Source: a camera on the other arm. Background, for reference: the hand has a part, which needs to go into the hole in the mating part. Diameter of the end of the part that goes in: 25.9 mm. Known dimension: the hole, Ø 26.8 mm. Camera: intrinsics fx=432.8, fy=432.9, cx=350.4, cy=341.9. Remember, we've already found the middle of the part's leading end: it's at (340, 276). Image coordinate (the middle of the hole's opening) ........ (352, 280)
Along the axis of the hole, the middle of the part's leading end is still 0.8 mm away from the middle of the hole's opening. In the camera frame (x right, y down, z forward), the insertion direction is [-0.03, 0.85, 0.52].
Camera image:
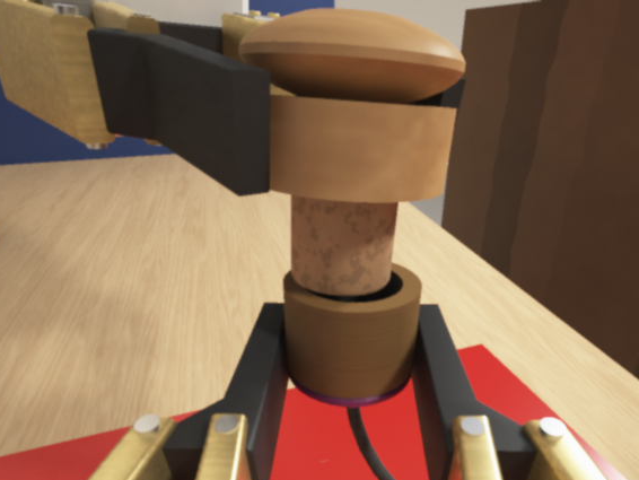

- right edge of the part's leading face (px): (386, 279)
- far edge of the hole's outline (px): (352, 262)
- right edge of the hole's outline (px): (403, 281)
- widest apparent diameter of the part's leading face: 93 px
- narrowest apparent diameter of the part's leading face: 34 px
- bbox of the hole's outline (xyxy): [301, 262, 403, 302]
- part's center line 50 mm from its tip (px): (353, 49)
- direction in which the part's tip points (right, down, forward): [-0.07, 0.87, 0.49]
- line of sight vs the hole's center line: 66.8°
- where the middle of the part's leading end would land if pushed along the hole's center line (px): (340, 279)
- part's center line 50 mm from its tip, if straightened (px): (344, 47)

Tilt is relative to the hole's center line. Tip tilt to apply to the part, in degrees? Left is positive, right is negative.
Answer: -2.1°

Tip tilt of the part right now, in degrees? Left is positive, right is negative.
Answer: +2.1°

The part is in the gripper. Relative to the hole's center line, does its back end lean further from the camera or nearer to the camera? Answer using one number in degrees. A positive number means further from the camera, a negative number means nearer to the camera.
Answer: 2.0

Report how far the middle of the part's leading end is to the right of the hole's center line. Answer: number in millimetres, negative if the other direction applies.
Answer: -3.2

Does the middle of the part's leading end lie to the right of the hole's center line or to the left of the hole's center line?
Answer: left
